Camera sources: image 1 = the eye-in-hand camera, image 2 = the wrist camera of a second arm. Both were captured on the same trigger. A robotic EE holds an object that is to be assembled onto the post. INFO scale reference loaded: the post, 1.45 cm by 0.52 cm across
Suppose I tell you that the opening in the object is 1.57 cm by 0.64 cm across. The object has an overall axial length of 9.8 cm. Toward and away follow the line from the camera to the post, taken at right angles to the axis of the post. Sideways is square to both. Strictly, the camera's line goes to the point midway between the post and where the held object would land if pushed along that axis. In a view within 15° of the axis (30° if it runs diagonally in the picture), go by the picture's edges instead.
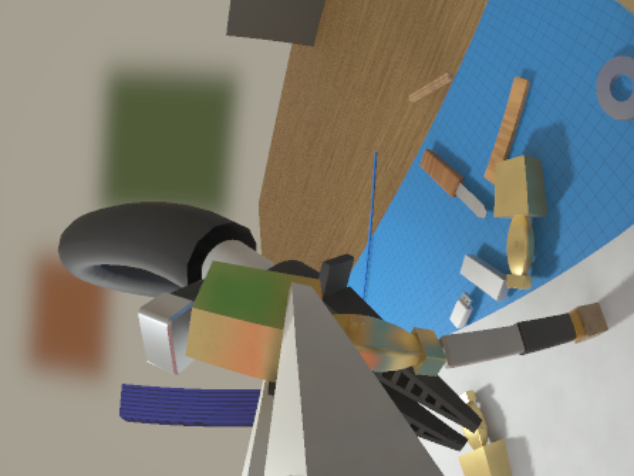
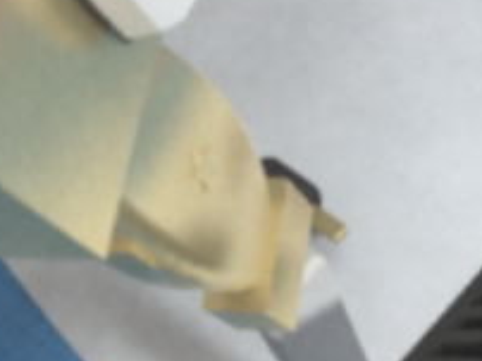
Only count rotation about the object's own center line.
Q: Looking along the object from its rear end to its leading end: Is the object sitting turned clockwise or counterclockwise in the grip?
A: Clockwise

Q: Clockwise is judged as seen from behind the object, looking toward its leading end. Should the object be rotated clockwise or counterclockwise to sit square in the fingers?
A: Counterclockwise

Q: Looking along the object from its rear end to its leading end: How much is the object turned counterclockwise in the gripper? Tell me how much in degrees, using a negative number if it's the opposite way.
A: -4
